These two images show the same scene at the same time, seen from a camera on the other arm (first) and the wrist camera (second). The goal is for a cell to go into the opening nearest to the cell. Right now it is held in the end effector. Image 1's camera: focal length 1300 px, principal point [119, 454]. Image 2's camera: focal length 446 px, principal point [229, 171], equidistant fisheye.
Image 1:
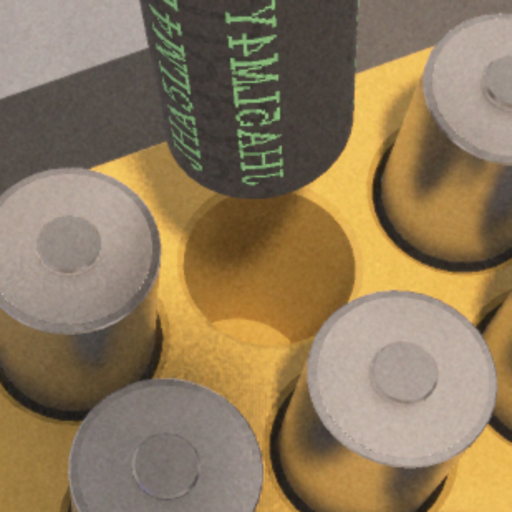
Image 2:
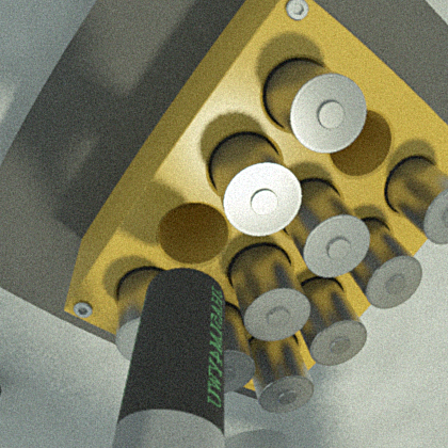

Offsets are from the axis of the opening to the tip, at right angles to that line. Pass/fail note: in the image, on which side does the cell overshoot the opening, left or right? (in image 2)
Left
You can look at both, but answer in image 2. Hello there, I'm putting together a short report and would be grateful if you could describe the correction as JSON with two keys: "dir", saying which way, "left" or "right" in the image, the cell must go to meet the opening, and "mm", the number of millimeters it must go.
{"dir": "right", "mm": 5.3}
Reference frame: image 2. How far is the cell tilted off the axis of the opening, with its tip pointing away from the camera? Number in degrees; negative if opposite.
-1
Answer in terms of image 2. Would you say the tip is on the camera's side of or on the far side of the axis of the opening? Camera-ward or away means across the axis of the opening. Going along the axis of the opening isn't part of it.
far side
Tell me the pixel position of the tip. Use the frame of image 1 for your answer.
[258, 119]
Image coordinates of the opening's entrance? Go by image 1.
[270, 262]
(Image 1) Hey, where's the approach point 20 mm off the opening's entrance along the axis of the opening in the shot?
[289, 187]
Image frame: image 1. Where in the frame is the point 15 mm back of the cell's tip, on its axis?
[251, 31]
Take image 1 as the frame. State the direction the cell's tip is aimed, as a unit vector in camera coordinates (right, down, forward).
[0.14, 0.35, 0.93]
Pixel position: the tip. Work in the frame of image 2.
[185, 298]
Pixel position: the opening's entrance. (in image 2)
[194, 235]
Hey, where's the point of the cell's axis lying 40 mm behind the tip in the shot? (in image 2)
[171, 421]
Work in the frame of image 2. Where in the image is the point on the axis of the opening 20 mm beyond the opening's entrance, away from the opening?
[200, 269]
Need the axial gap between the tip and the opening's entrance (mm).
32.0 mm
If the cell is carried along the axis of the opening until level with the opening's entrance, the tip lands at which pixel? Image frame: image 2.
[178, 239]
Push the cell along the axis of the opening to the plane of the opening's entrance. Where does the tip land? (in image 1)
[232, 250]
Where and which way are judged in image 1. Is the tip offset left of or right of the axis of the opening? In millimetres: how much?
left, 5.3 mm
